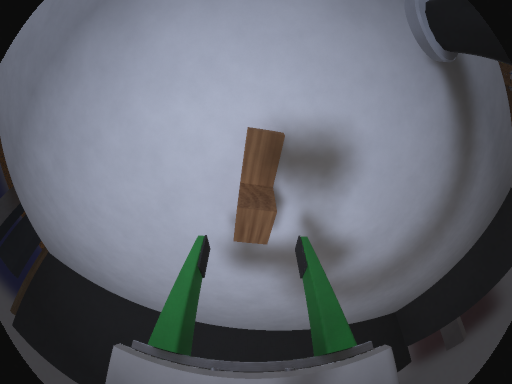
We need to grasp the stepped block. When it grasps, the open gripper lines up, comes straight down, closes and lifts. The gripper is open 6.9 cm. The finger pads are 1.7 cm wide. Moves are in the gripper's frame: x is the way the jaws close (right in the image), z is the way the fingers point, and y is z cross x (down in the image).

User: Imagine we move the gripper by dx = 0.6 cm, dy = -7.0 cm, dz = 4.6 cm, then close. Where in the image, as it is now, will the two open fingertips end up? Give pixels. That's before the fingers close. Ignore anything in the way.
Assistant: [217, 135] and [304, 137]

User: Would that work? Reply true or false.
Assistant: false

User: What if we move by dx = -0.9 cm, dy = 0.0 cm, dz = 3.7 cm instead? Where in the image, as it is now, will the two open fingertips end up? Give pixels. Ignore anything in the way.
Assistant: [207, 211] and [280, 212]

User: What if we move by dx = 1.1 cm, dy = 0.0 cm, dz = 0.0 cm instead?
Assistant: [222, 242] and [309, 241]

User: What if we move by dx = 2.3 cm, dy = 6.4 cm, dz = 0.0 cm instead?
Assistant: [241, 280] and [306, 278]

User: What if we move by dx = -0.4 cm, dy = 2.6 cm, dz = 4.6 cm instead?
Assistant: [217, 224] and [281, 225]
